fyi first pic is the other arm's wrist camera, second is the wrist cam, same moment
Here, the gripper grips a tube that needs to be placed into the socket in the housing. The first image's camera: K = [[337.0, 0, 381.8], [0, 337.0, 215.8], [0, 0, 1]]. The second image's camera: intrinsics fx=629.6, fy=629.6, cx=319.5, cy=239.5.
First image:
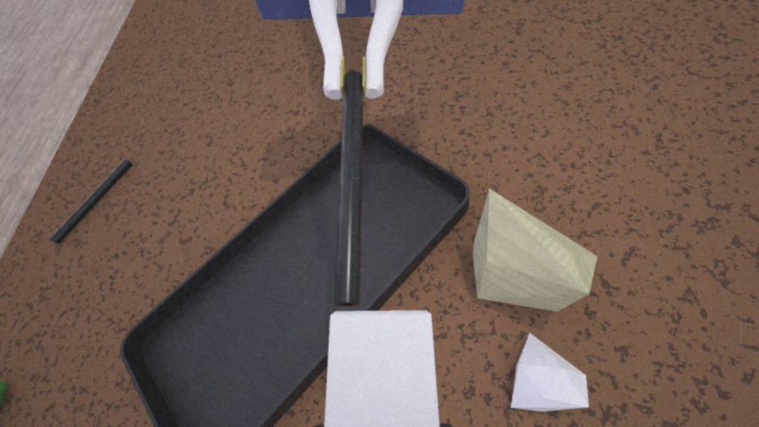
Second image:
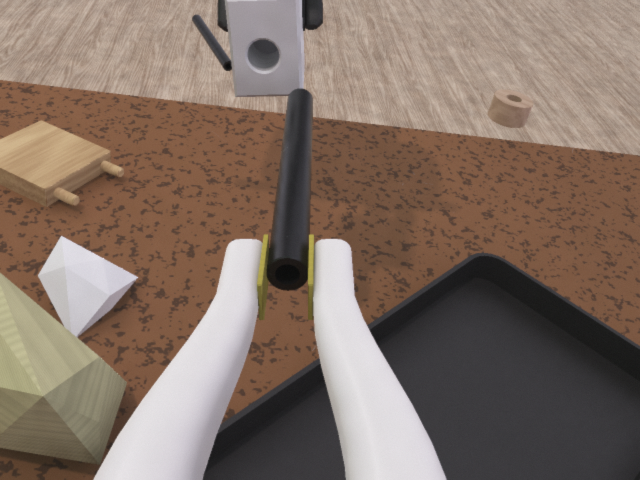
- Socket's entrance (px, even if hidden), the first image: x=383, y=322
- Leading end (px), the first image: x=347, y=304
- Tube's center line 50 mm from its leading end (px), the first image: x=351, y=173
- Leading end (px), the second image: x=300, y=100
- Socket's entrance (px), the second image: x=263, y=56
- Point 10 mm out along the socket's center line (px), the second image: x=261, y=66
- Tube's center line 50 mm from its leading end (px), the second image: x=295, y=166
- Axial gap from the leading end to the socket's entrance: 7.6 mm
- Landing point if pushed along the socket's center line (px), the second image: x=300, y=92
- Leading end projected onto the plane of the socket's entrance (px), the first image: x=346, y=328
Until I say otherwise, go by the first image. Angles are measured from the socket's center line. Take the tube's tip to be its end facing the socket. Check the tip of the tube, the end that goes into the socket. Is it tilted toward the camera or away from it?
Away from it
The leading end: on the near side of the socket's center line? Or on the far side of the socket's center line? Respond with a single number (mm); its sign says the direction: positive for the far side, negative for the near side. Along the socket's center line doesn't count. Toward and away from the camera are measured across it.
13.4
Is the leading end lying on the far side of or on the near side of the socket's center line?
Far side
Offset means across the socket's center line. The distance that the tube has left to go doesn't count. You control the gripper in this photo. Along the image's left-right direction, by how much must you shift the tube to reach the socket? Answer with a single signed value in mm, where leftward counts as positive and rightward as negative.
-11.3 mm
